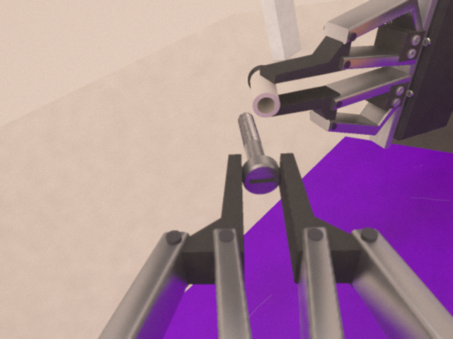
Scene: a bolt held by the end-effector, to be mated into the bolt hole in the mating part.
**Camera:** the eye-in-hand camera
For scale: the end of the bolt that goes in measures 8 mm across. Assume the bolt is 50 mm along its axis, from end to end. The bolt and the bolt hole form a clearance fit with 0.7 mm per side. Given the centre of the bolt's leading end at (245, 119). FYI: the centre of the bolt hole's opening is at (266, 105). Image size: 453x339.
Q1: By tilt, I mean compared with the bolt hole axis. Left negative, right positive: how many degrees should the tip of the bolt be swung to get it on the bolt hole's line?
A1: 6°
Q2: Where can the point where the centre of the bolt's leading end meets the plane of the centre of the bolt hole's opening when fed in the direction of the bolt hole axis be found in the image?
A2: (244, 107)
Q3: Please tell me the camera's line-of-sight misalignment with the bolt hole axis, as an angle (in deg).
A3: 27°
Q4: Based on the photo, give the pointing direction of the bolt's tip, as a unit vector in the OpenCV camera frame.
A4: [-0.09, -0.60, 0.79]
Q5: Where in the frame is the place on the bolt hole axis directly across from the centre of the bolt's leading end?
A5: (268, 117)
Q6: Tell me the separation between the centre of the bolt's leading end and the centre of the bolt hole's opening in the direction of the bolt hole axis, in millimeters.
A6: 12.7 mm
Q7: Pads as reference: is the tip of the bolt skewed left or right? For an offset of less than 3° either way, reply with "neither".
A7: left
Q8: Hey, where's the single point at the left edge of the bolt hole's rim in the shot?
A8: (257, 106)
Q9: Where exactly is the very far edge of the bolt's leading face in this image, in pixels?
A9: (246, 125)
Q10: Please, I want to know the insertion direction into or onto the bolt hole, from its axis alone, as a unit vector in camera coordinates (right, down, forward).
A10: [0.02, -0.61, 0.79]
